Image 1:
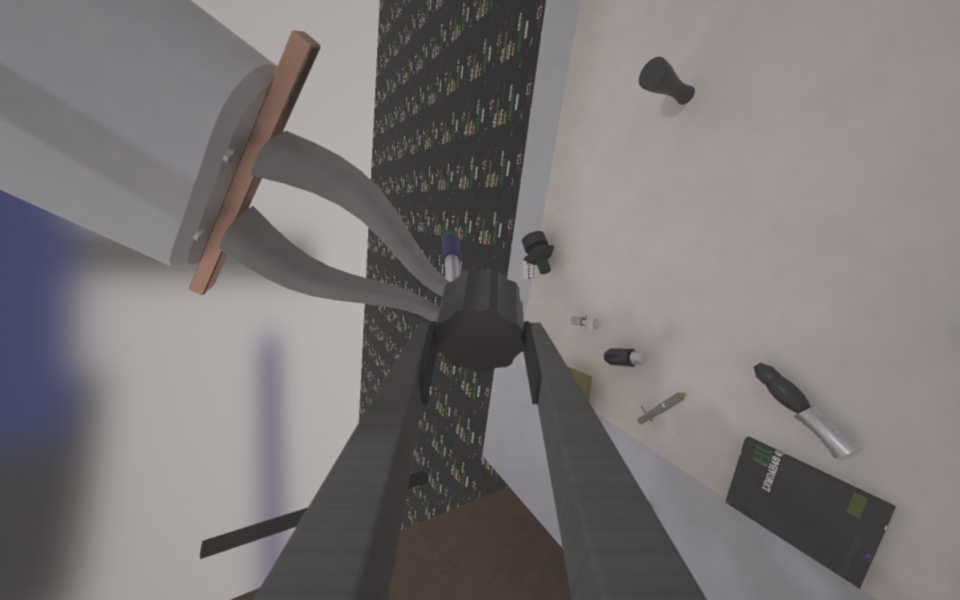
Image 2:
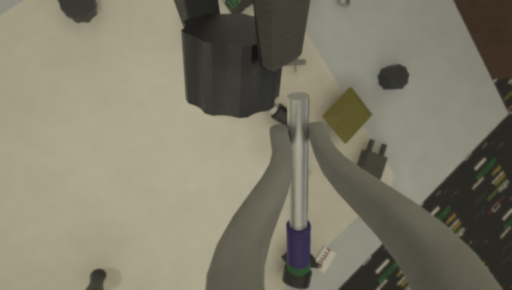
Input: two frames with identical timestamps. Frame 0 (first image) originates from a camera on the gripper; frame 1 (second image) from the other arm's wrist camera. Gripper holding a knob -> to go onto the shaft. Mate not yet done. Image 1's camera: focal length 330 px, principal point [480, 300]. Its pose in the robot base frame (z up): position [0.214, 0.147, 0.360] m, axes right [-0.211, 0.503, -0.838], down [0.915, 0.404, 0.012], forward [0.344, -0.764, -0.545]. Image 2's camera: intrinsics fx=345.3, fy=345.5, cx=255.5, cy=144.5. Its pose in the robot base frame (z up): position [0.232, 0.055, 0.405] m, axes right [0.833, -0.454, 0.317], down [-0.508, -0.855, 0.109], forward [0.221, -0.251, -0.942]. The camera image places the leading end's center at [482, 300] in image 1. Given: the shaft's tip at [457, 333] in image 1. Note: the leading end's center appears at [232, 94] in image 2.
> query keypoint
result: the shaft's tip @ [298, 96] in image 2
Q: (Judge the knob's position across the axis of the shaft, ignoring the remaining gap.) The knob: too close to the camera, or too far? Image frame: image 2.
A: Too close

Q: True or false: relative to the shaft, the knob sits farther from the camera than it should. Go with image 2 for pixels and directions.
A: False

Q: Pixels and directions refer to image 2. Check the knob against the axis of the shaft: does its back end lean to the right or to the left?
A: Right

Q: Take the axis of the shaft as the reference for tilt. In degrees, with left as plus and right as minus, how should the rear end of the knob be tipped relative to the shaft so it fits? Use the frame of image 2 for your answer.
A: +7°

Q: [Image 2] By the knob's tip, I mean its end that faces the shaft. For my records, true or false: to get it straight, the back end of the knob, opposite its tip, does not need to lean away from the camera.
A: False
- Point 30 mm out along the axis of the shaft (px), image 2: [298, 11]
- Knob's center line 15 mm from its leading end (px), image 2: [233, 53]
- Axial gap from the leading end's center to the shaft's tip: 4.5 mm
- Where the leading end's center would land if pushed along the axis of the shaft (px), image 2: [233, 106]
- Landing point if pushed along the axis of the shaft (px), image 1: [481, 294]

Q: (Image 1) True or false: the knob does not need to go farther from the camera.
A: False
